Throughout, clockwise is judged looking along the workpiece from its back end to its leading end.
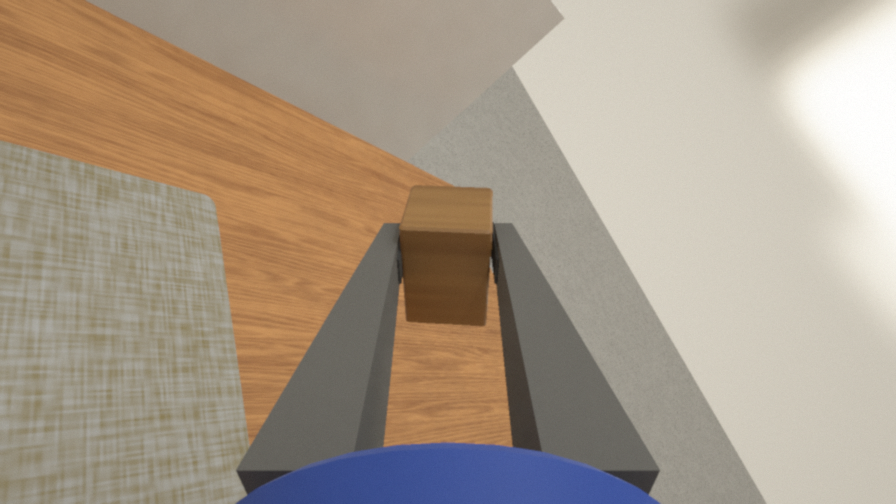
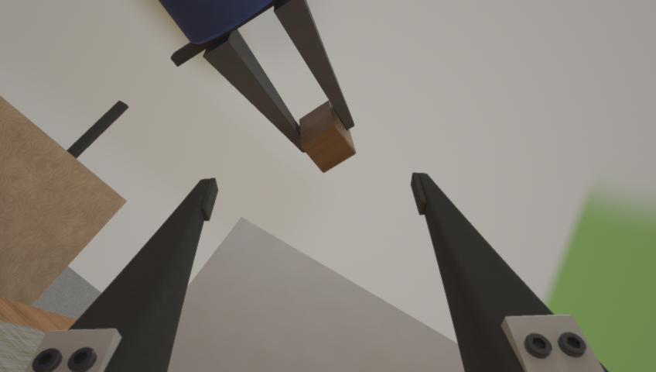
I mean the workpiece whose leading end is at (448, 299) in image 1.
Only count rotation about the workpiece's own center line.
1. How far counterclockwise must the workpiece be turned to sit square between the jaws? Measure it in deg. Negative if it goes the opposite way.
5

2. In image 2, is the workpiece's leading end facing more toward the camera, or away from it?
Toward

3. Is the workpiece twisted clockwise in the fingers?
Yes
